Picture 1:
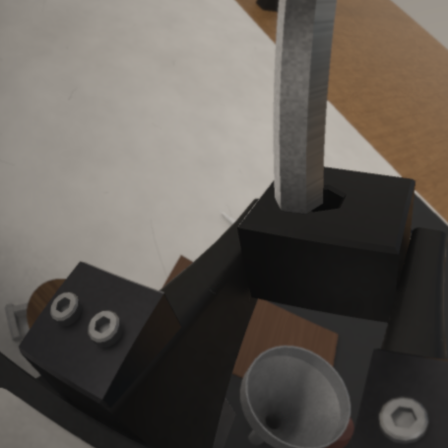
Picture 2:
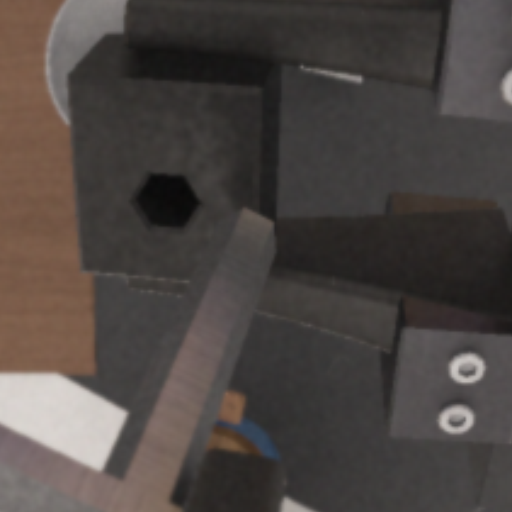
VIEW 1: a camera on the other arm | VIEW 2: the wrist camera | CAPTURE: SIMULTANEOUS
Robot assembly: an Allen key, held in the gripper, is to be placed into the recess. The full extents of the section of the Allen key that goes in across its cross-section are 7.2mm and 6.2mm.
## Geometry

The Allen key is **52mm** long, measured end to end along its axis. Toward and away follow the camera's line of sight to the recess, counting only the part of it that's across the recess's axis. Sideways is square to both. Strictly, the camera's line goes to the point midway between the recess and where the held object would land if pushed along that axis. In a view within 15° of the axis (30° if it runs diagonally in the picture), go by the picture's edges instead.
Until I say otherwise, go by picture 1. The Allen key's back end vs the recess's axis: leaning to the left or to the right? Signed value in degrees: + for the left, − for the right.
-2

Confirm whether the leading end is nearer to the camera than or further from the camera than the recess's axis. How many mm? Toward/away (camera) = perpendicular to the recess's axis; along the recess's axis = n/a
10 mm nearer

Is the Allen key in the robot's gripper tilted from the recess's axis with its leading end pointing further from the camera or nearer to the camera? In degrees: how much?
1° nearer

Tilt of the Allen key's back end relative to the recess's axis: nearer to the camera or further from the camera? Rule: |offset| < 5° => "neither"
neither

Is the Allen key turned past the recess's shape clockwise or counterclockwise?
clockwise

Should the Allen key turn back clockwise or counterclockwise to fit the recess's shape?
counterclockwise

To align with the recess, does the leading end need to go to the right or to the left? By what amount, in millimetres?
4 mm right

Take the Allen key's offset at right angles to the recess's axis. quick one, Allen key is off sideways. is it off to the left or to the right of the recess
to the left
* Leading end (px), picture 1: (298,202)
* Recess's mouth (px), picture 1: (321,197)
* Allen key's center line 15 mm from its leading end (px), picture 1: (299,101)
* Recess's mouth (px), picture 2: (166,204)
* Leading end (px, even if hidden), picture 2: (247,235)
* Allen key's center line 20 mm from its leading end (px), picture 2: (207,330)
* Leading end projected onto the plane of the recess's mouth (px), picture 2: (256,211)
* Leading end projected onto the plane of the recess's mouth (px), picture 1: (301,234)
